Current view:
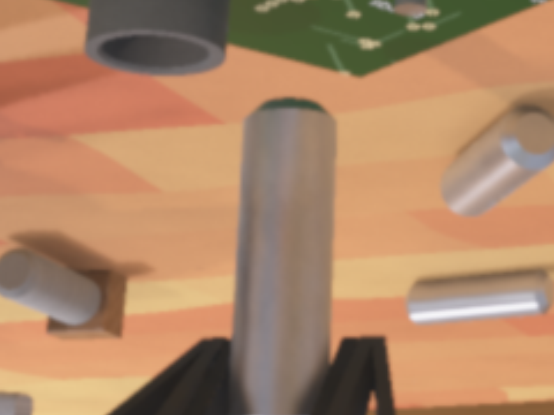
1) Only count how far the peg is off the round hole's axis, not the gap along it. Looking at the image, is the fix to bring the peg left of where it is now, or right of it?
The fix is to bring it left.

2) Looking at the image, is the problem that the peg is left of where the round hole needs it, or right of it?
It's right of it.

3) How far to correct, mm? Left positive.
14.7 mm

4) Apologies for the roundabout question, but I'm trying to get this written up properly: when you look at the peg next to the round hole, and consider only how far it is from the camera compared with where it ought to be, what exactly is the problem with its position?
It's too far from the camera
